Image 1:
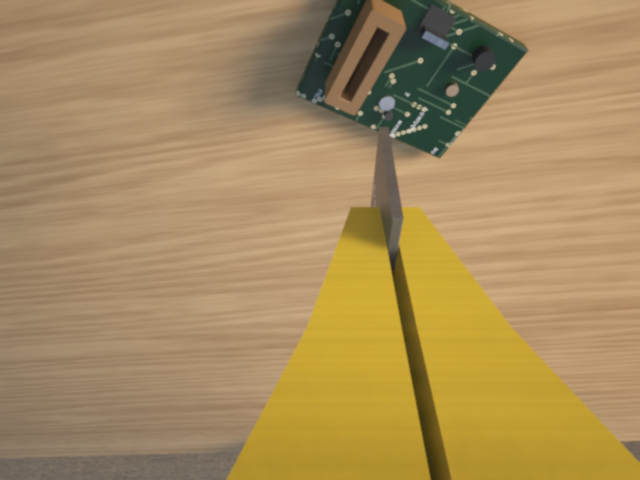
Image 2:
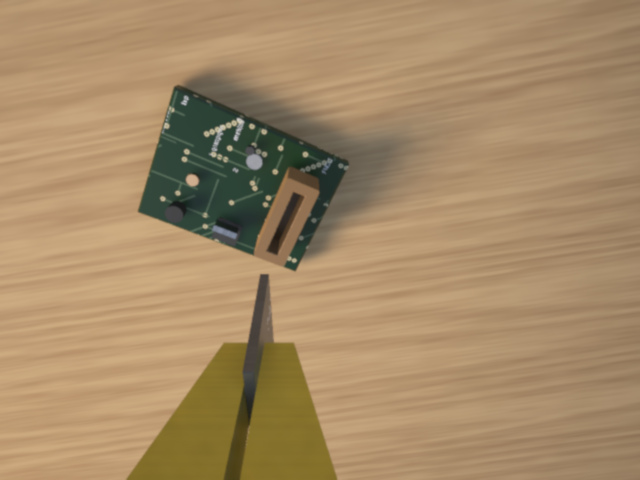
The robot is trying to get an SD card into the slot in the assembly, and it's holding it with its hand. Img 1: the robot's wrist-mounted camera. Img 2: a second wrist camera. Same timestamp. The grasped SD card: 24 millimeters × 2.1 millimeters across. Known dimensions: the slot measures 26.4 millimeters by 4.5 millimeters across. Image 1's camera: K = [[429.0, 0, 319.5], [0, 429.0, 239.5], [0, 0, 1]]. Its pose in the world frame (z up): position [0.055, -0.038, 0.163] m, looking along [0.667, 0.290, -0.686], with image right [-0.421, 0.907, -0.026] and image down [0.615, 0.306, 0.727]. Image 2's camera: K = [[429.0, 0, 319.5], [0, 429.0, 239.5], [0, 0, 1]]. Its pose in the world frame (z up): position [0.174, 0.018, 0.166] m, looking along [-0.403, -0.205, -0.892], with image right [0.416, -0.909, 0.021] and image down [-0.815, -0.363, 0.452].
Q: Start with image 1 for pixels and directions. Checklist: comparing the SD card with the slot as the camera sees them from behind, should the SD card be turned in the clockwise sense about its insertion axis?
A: Yes
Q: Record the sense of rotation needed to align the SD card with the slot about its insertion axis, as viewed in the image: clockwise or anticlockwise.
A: clockwise
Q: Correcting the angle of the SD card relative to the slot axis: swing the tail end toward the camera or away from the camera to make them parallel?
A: Away
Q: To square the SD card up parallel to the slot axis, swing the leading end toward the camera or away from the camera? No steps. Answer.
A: Toward
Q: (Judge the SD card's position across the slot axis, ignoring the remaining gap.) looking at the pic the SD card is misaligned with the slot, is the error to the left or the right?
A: to the right
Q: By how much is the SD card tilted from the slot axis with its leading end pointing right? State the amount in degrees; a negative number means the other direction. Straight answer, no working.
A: 0
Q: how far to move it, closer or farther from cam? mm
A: closer, 1 mm
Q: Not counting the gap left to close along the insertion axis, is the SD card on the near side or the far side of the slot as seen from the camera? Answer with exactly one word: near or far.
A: far
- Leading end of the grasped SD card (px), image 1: (378,169)
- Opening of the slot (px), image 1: (362,67)
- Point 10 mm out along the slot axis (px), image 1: (364,81)
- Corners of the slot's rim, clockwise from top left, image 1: (377,27), (389,33), (350,102), (339,97)
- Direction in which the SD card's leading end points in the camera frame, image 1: [0.03, -0.70, 0.71]
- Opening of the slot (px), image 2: (285,224)
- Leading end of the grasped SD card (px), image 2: (267,312)
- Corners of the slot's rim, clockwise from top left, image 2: (293,191), (305,196), (277,255), (266,251)
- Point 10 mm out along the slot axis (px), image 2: (283,236)
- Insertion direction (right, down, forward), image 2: [-0.02, -0.45, 0.89]
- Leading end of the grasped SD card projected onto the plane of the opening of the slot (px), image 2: (280,223)
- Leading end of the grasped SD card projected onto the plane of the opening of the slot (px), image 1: (367,69)
